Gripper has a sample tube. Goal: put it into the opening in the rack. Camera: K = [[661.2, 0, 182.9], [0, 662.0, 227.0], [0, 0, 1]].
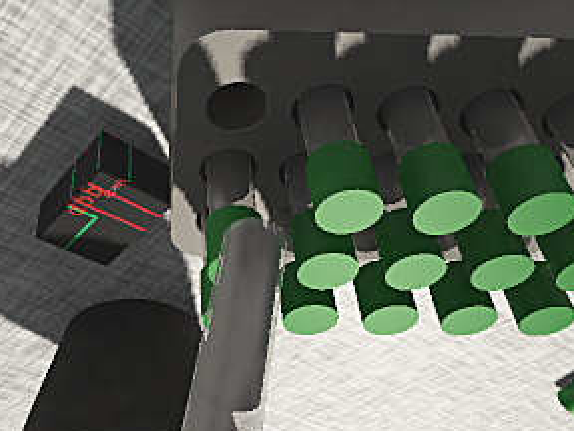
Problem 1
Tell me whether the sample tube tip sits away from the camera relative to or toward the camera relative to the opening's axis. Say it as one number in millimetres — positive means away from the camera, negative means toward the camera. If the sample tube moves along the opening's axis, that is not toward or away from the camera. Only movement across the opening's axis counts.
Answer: -5.3
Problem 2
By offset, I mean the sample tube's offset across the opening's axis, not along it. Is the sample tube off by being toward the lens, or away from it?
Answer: Toward the lens, 5.3 mm.
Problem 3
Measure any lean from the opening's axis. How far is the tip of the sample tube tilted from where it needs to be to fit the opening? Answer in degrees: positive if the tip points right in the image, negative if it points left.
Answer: +13°
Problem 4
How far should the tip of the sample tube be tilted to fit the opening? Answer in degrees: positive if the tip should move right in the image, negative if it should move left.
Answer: -13°
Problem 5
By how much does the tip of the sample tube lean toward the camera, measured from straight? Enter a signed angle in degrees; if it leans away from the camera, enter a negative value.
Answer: -3°
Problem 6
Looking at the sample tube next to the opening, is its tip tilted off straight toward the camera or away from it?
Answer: Its tip is tilted off away from the camera.
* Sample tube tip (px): (256, 237)
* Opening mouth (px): (237, 107)
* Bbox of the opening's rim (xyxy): [206, 83, 267, 130]
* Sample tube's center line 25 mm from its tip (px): (229, 388)
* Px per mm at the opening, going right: 5.3
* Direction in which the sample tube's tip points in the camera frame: [0.20, -0.74, 0.64]
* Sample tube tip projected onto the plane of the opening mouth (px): (237, 84)
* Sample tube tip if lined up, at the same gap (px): (255, 259)
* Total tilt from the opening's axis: 13°
